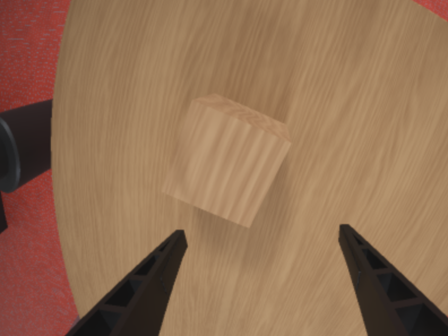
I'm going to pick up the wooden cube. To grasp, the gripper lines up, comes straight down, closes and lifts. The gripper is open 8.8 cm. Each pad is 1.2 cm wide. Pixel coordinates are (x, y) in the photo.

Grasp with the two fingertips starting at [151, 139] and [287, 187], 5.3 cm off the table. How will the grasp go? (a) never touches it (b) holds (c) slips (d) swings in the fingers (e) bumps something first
b
